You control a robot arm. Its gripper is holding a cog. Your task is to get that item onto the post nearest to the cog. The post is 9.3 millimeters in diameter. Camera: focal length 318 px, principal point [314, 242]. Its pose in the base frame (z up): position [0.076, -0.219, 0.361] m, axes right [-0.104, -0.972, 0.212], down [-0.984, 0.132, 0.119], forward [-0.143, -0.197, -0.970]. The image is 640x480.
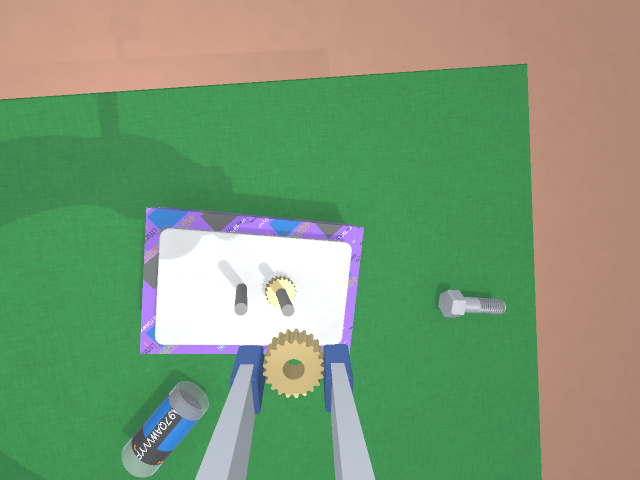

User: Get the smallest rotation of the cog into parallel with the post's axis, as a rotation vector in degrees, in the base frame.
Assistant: [11, 0, 0]
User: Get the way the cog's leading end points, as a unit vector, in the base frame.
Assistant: [0.00, -0.19, -0.98]
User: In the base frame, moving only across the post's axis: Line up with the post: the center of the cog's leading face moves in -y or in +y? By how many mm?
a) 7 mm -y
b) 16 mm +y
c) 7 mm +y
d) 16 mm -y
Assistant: a
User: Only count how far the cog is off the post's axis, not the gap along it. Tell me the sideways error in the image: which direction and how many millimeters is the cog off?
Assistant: Left, 5 mm
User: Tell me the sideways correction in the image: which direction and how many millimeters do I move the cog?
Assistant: Right, 5 mm
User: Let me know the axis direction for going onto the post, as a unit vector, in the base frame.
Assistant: [0.00, 0.00, -1.00]
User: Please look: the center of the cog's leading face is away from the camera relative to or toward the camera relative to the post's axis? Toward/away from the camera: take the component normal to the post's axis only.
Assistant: toward
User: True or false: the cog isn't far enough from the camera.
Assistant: True
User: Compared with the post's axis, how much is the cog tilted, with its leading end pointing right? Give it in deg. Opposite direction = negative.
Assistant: 11
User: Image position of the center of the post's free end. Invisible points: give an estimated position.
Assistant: [288, 310]
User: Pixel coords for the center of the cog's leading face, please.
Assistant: [294, 355]
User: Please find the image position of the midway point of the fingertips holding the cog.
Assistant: [294, 361]
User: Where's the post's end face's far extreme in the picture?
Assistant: [290, 316]
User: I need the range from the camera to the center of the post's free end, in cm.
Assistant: 24.1 cm
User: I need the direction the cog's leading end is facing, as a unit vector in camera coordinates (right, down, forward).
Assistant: [-0.02, -0.15, 0.99]
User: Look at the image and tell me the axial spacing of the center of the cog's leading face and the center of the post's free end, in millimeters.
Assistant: 83 mm
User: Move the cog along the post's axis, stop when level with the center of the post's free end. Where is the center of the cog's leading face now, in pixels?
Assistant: [277, 303]
